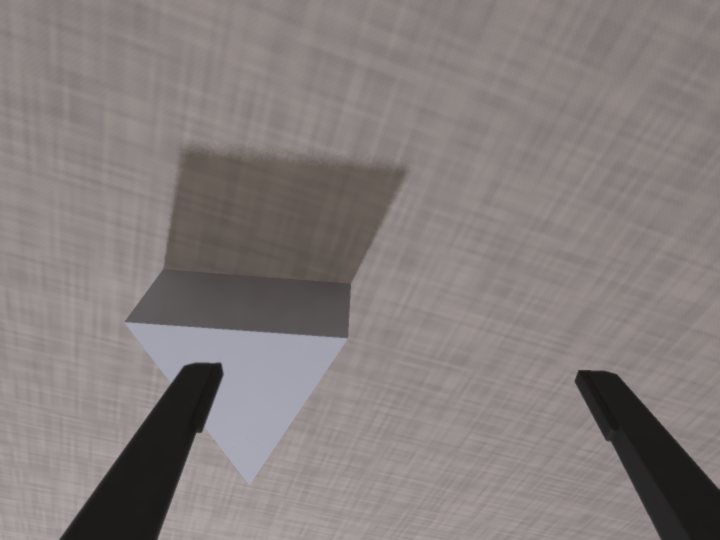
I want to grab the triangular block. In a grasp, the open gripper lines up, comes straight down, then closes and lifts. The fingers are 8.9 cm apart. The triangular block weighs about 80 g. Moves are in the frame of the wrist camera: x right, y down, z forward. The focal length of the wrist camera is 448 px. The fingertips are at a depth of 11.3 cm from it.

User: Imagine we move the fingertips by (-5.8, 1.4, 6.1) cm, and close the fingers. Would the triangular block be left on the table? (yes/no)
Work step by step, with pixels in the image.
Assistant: Open fingertips: (122, 370) and (351, 375)
Their height above the table: 1.4 cm
Way in: clear.
The fingers overlap it by 1.8 cm from their tips.
Width at the pads: 3.9 cm
Once gripped, the pads press on it about 25° from head-on.
Weight: about 80 g
Center of mass: (251, 359), 0.9 cm horizontally from the middle of where it's gripped
The pads can hold that.
Answer: no

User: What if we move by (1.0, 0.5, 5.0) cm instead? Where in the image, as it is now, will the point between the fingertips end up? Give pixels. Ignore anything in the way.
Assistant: (414, 354)

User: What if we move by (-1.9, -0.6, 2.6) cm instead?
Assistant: (330, 332)
